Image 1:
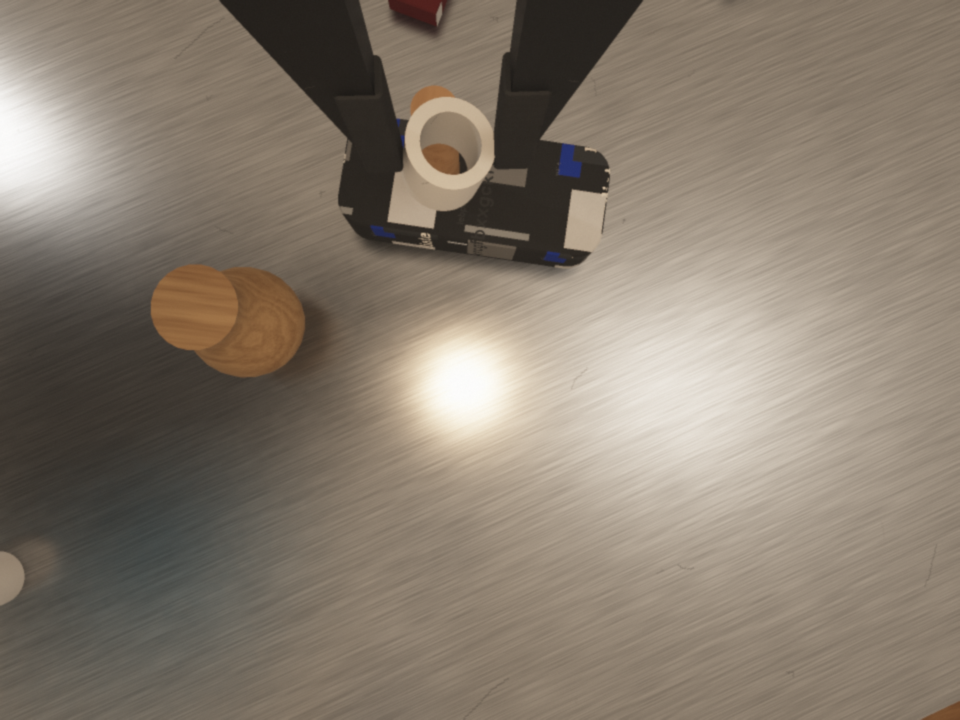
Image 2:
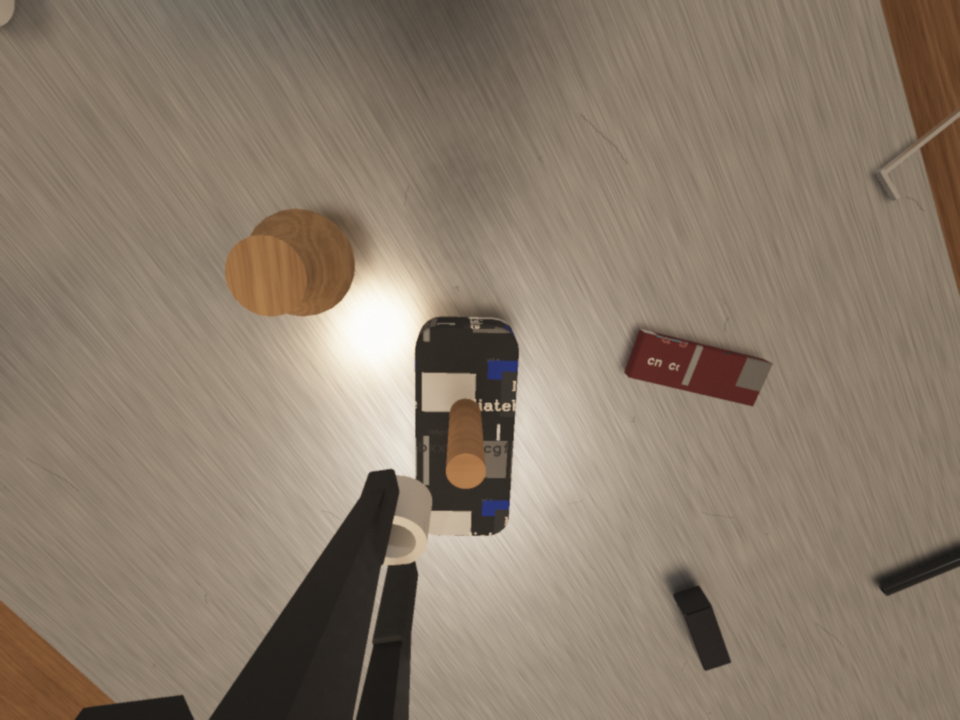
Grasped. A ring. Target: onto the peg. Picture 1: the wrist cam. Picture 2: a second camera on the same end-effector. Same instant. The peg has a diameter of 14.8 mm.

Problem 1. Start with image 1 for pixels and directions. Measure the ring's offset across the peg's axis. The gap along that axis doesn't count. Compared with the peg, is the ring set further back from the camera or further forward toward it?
Further forward
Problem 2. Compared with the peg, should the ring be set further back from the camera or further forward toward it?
Further back
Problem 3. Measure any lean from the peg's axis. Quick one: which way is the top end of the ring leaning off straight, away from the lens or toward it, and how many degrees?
Toward the lens, 4°
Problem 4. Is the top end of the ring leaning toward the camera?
Yes
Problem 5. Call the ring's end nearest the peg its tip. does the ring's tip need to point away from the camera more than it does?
no
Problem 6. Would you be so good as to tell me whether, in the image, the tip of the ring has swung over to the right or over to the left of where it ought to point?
It has swung 10° over to the left.
